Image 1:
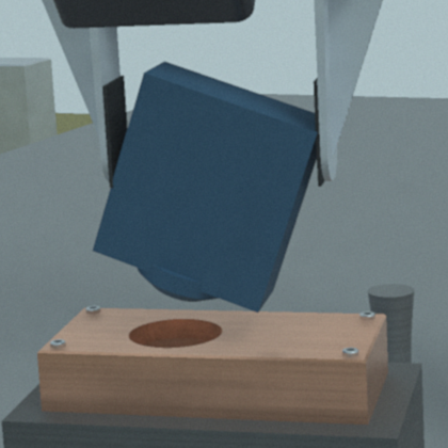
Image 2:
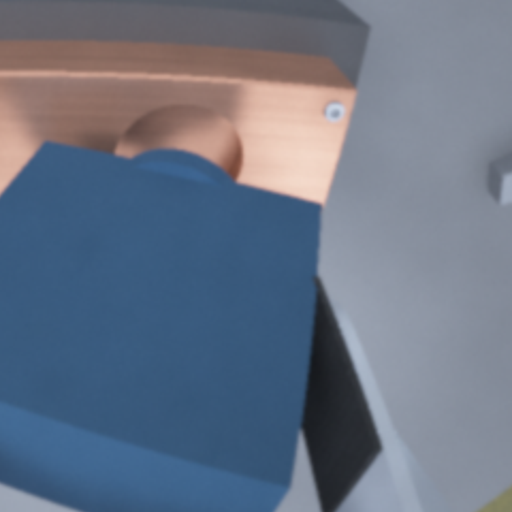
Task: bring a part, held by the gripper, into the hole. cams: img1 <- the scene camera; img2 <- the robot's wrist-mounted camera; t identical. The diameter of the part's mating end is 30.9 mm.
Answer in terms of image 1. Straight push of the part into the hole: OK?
Not yet. Swing the part's tail end 19° to the left and 6° away from the viewer, pivoting on its tip. Move the part 2 mm to the left. Then push it straight in.
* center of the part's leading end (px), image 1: (178, 289)
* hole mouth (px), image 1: (175, 332)
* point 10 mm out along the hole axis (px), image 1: (173, 304)
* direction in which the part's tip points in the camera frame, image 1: [-0.27, 0.92, 0.28]
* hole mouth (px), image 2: (179, 162)
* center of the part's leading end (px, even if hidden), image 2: (180, 201)
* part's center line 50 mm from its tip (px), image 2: (108, 371)
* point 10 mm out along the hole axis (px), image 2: (185, 186)
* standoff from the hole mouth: 15 mm
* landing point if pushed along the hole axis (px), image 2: (172, 165)
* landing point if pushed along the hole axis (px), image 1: (180, 332)
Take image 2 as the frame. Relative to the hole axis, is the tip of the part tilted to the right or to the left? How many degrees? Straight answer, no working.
right, 19°
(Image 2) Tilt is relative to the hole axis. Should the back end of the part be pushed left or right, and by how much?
Right, 19°
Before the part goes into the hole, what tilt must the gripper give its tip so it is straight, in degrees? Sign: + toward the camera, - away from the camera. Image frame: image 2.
+6°
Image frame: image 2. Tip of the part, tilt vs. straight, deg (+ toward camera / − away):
-6°
